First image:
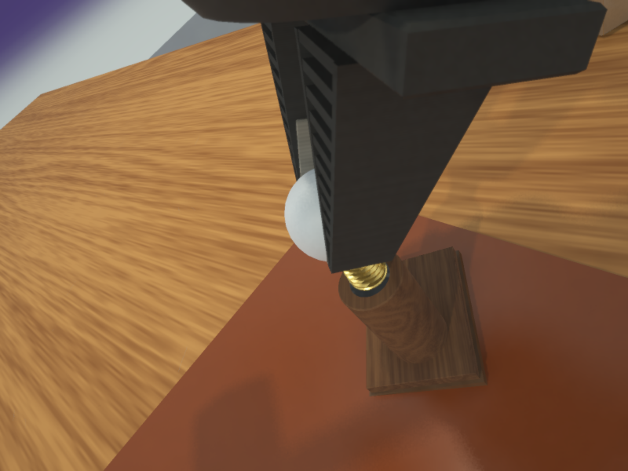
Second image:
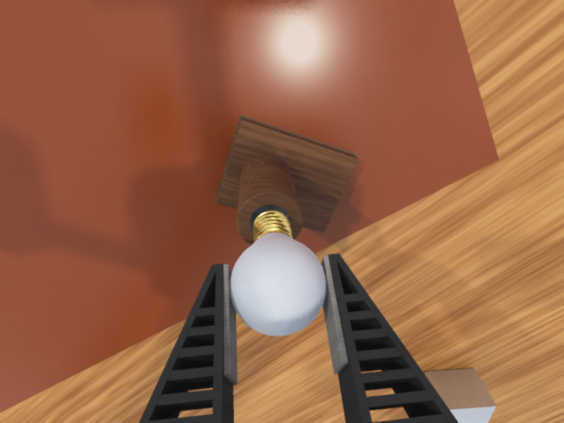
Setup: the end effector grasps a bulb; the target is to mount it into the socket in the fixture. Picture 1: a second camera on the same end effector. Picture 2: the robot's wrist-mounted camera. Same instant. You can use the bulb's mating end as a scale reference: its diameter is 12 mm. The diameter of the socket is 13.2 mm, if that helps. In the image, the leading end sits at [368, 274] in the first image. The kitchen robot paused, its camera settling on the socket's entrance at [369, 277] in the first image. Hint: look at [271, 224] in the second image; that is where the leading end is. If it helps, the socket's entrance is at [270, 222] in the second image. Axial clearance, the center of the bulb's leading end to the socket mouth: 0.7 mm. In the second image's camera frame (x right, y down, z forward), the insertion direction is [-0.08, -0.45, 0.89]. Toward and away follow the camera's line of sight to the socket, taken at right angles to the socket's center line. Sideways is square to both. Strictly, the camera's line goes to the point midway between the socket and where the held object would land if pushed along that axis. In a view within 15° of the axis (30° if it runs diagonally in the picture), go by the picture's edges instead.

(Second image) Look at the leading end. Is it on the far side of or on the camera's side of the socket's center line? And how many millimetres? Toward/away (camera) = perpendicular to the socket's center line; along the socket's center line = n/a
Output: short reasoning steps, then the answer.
The second image: leading end at [271, 224], socket at [270, 222]
The first image: leading end at [368, 274], socket at [369, 277]
Let g be the gap along the axis, d the offset away from the second image's camera, and s the offset to the right in the second image
s ≈ 0.4 mm
In the second image it looks 0.7 mm out along the axis: 0.48 g + 0.88 d = 0.7
In the first image it looks 0.7 mm out along the axis: 0.67 g - 0.1 d + 0.73 s = 0.7
Solving: g = 0.7 mm, d = 0.4 mm
So: 0.4 mm to the far side

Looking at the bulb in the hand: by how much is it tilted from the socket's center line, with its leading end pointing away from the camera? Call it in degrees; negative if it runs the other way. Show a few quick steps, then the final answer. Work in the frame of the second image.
Leading end at [271, 224]
30 mm back along its center line: [279, 295]
If it were straight, that would be at [278, 284]
The difference has a component of 11.1 px away from the camera
At about 3.21 px/mm, that's 11.1 / 3.21 = 3.5 mm
Its back end leans asin(3.5 / 30) = 7° that way, so its leading end points towards the camera
So: -7
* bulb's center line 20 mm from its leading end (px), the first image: [342, 230]
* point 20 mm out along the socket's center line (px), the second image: [273, 258]
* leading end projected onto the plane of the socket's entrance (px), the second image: [271, 223]
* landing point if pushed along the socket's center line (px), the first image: [369, 276]
